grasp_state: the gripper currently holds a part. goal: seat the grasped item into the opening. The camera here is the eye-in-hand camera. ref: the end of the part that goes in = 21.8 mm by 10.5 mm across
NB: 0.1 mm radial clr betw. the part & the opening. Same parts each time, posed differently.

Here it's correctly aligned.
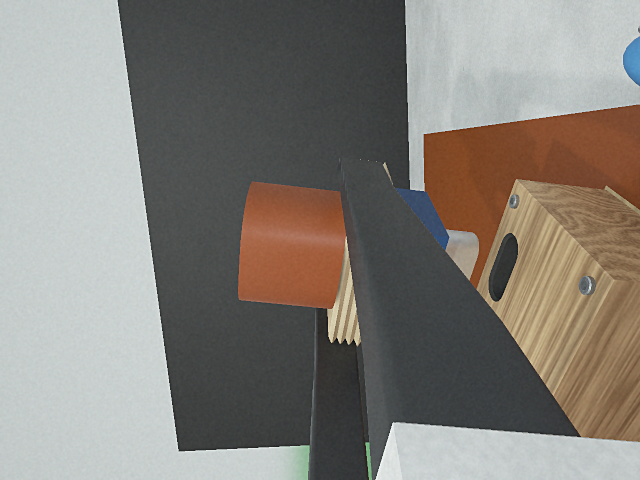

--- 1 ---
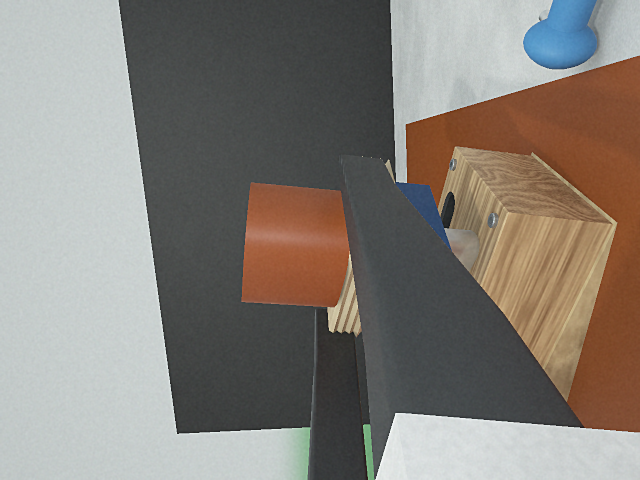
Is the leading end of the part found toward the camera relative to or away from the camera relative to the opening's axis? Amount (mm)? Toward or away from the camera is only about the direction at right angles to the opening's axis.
toward, 27.4 mm
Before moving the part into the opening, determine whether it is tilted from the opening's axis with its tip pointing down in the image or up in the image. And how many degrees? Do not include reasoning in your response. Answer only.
up, 2°
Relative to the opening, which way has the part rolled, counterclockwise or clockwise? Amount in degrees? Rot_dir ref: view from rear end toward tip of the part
clockwise, 14°
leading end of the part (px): (465, 259)
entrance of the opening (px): (444, 221)
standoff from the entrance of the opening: 0.6 mm

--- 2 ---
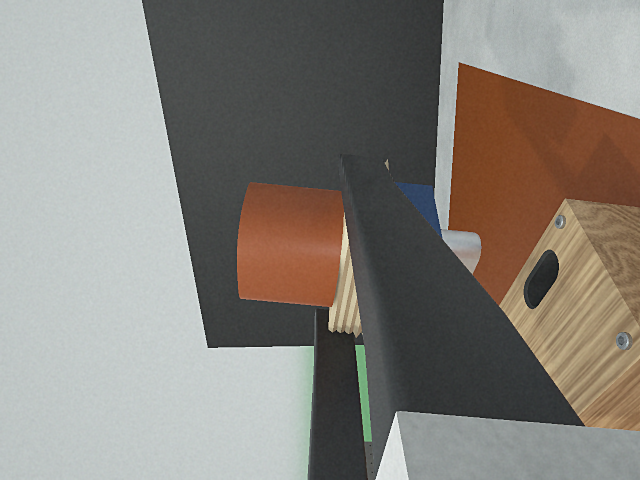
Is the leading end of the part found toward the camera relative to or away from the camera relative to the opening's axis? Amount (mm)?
toward, 9.5 mm
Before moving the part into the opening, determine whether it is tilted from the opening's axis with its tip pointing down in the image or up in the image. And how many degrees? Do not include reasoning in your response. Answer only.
up, 1°
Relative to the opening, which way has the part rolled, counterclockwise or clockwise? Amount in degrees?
clockwise, 1°
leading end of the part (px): (469, 262)
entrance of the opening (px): (540, 279)
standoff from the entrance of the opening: 29.1 mm

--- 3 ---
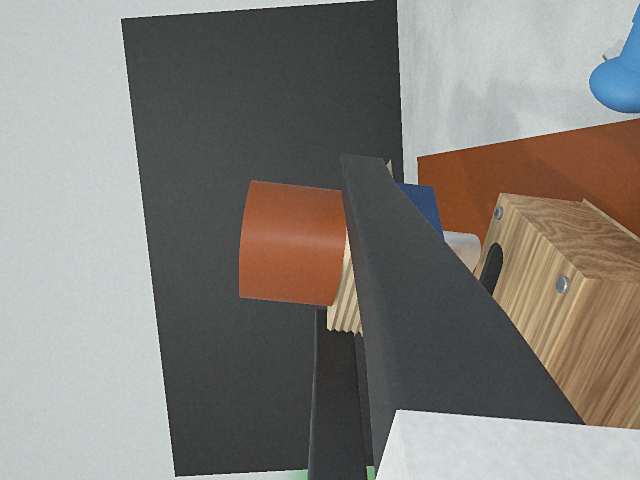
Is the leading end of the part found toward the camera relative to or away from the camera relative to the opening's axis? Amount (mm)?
toward, 10.5 mm
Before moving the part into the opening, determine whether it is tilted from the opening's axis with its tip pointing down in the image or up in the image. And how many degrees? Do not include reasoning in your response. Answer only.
0°
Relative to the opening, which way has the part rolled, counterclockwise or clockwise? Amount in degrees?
clockwise, 20°
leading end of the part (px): (468, 263)
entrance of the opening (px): (489, 275)
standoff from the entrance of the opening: 12.2 mm

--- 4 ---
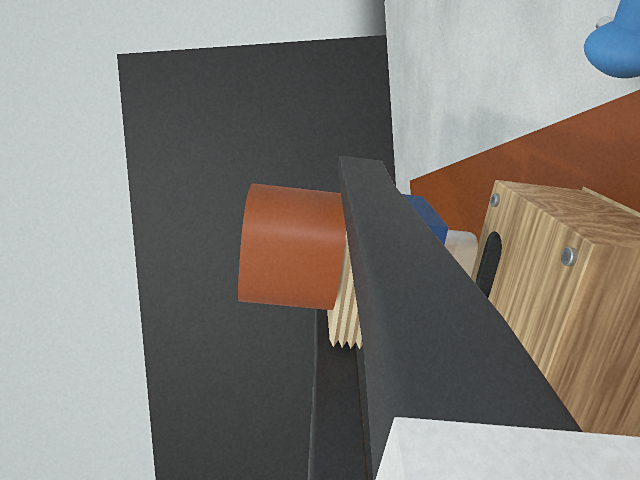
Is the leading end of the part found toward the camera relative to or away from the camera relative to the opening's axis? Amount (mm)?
0.0 mm
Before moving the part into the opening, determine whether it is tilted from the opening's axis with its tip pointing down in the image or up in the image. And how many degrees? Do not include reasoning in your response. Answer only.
0°
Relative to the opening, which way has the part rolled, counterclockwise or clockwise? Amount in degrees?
0°
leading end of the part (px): (467, 265)
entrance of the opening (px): (487, 267)
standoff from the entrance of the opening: 6.9 mm

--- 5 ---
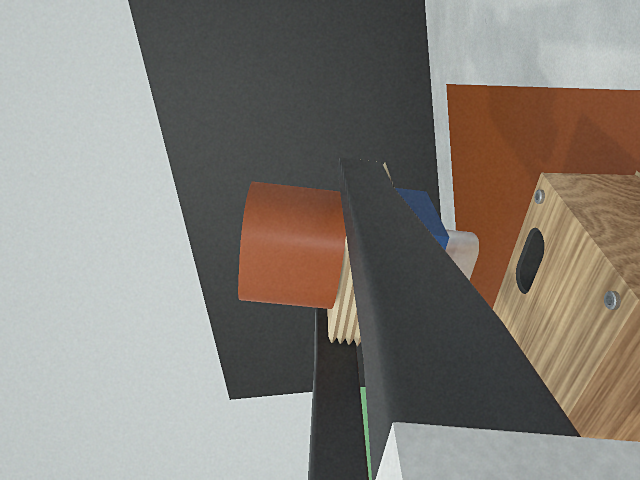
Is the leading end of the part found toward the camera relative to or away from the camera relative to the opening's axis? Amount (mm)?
toward, 1.7 mm
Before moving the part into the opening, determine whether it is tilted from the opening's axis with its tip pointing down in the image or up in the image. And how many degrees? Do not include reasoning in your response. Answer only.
down, 5°
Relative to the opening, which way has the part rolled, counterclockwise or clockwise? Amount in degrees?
counterclockwise, 7°
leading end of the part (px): (467, 264)
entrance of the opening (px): (529, 261)
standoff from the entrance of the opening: 20.8 mm

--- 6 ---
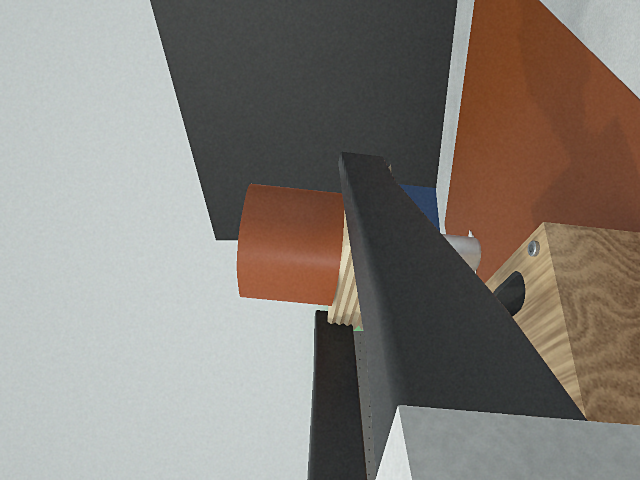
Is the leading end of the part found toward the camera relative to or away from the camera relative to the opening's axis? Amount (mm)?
away, 5.2 mm
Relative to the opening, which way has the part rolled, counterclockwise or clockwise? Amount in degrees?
counterclockwise, 4°
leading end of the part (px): (468, 264)
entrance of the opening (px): (506, 300)
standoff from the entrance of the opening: 10.7 mm

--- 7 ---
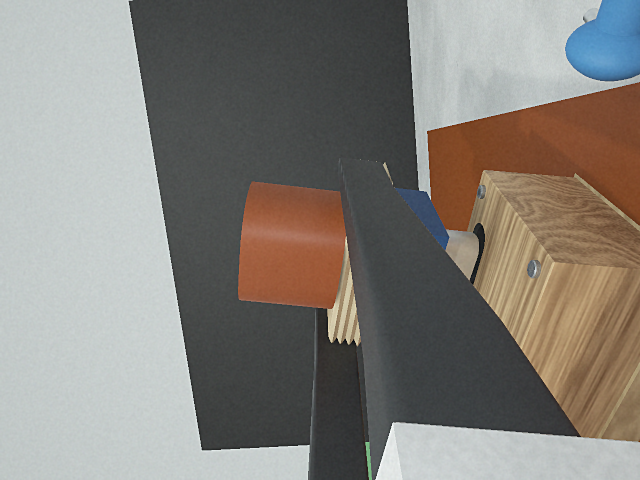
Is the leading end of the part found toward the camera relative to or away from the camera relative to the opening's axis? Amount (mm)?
toward, 4.3 mm
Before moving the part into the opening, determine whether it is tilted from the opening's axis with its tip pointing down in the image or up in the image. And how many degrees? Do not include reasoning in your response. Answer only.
down, 2°
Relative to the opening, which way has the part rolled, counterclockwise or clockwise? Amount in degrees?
0°
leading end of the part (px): (467, 264)
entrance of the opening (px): (473, 257)
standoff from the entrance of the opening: 3.2 mm
